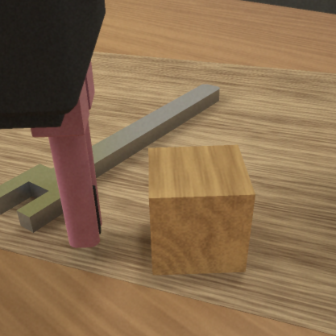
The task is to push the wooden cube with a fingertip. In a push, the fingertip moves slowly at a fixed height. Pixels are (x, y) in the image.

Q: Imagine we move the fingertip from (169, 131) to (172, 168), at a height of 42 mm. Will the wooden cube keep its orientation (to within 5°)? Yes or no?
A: No
